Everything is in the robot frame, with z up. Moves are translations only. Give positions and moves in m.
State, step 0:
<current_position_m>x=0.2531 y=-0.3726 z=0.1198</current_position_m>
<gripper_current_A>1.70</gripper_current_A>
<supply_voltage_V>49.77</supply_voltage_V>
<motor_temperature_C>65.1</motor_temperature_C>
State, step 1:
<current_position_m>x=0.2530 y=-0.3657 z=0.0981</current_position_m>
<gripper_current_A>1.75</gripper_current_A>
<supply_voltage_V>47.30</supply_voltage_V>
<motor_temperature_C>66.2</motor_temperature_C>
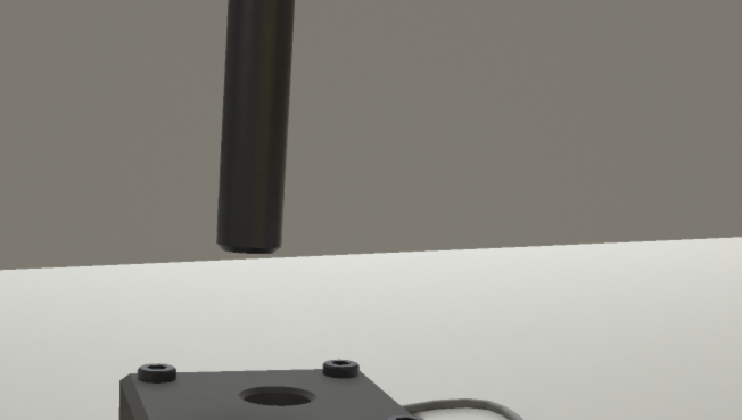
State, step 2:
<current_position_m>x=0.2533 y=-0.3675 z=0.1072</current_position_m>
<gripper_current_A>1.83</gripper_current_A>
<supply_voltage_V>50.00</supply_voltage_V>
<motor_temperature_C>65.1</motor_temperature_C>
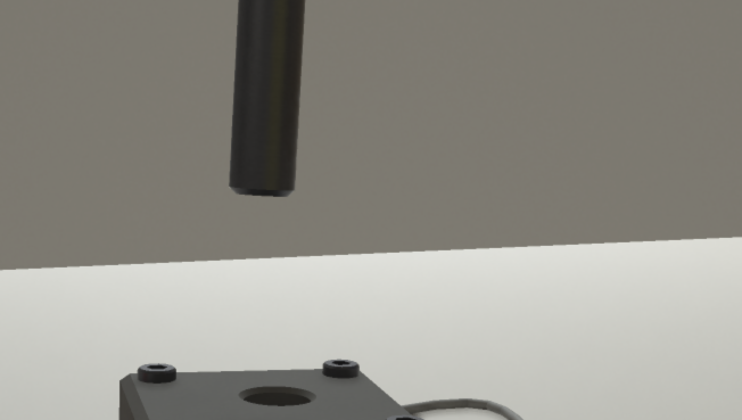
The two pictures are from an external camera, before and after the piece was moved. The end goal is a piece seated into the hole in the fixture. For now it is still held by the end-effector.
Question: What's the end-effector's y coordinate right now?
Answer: -0.3675
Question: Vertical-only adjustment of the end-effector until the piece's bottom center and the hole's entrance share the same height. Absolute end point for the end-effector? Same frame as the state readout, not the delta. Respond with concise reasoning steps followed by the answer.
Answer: Now at x=0.2533 y=-0.3675 z=0.1072
Move by x=0.0000 y=0.0000 z=-0.0315
x: 0.2533 + 0.0000 = 0.2533
y: -0.3675 + 0.0000 = -0.3675
z: 0.1072 - 0.0315 = 0.0757
So: x=0.2533 y=-0.3675 z=0.0757
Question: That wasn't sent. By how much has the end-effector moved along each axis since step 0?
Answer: x=0.0002 y=0.0051 z=-0.0126
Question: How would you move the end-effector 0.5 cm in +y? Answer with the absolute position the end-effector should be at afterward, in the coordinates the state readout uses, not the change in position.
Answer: x=0.2533 y=-0.3625 z=0.1072
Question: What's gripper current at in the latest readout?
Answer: 1.83 A
